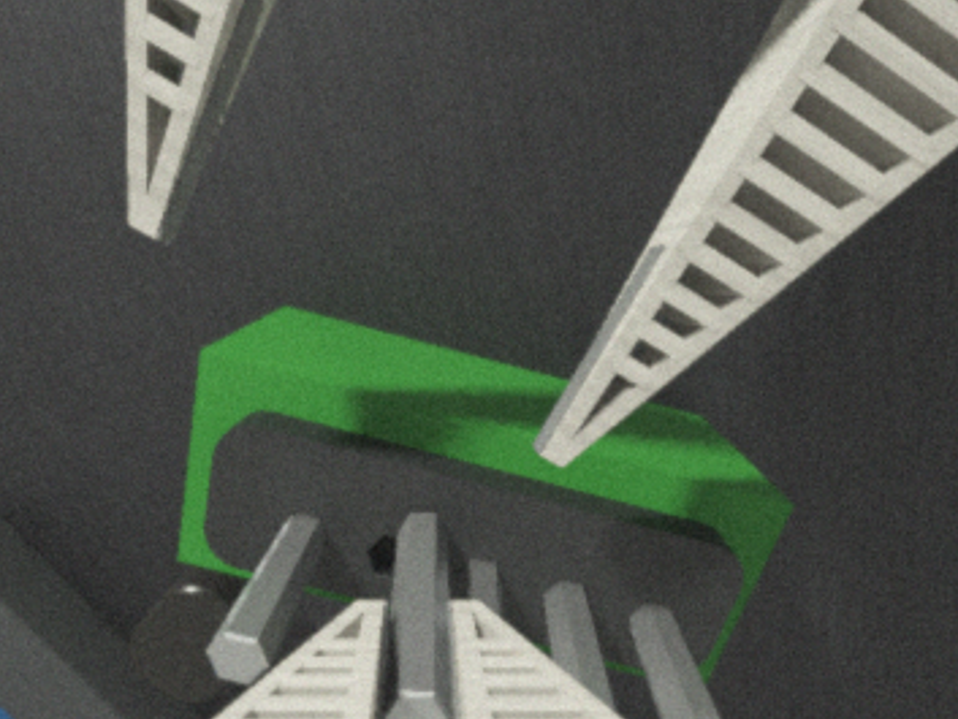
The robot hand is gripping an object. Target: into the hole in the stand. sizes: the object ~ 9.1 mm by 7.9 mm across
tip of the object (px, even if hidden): (422, 531)
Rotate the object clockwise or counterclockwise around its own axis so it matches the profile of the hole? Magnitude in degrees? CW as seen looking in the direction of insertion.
clockwise, 14 deg
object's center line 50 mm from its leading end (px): (417, 680)
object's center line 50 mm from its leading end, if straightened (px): (397, 667)
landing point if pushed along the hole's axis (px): (423, 528)
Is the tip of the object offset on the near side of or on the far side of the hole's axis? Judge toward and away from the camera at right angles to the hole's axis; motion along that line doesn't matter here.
near side
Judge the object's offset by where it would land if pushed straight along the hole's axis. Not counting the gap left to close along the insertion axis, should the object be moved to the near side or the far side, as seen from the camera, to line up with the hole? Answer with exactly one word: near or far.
far
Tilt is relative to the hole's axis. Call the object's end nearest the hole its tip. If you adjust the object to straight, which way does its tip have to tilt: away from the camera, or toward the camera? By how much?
Away from the camera, 2 degrees
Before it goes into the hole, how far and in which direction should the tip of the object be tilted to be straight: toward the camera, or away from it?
2° away from the camera
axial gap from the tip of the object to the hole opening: 1.5 mm
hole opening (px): (391, 558)
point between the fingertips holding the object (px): (417, 620)
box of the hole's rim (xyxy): [368, 536, 415, 579]
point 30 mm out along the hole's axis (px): (373, 631)
